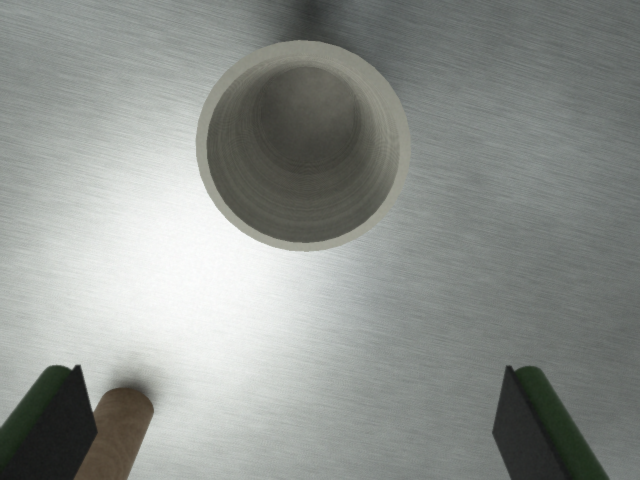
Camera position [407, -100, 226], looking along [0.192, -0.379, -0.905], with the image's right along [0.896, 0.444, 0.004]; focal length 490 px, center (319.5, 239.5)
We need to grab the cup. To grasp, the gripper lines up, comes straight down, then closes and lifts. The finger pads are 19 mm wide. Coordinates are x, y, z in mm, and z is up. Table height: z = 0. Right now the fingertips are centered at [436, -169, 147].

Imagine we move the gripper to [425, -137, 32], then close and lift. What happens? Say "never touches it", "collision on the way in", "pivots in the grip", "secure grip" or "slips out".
secure grip

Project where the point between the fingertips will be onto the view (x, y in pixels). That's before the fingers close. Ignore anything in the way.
[316, 124]
